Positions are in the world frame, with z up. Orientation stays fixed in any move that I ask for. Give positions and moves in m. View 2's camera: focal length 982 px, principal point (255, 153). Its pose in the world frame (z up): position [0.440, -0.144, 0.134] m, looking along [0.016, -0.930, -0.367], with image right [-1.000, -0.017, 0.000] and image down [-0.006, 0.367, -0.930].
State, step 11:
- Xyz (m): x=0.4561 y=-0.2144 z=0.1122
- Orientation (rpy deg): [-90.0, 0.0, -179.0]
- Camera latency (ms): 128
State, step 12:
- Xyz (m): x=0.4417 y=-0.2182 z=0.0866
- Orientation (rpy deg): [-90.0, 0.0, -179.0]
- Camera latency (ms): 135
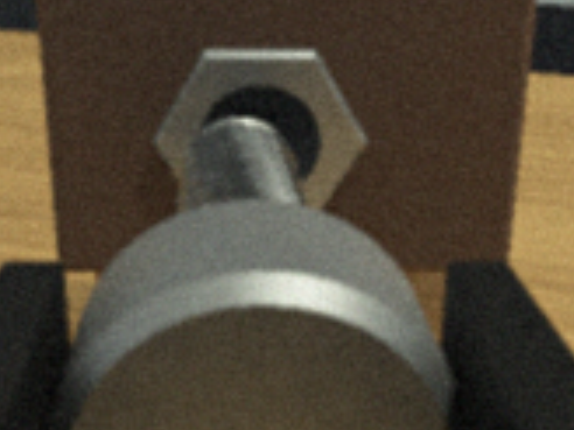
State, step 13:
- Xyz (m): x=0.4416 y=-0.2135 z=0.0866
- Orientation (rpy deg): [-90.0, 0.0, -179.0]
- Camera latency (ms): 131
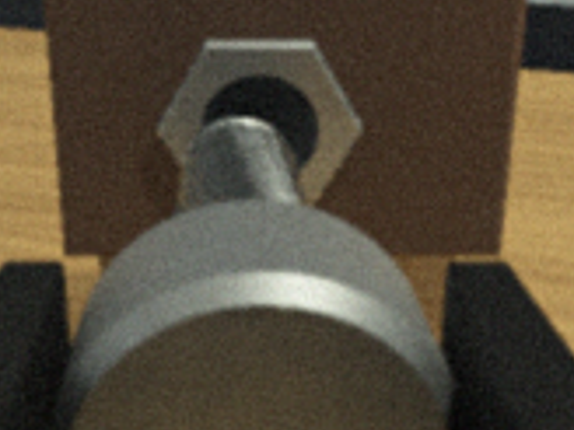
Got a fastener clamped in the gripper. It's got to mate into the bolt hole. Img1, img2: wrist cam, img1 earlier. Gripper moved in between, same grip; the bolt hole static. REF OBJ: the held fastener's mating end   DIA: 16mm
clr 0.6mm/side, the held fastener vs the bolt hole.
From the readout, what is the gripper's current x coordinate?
0.4416
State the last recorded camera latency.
131 ms
